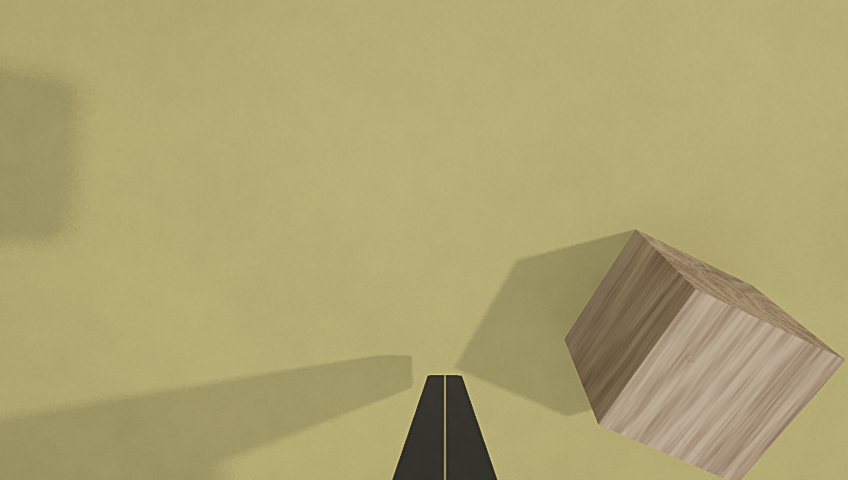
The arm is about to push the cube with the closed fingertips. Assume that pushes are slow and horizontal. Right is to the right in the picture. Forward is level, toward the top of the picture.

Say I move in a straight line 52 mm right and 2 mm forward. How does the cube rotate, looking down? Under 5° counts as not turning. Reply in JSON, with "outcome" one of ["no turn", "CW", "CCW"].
{"outcome": "CCW"}

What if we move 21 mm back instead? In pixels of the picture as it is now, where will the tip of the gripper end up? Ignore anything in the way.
(443, 461)

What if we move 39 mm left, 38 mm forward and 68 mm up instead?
(48, 470)
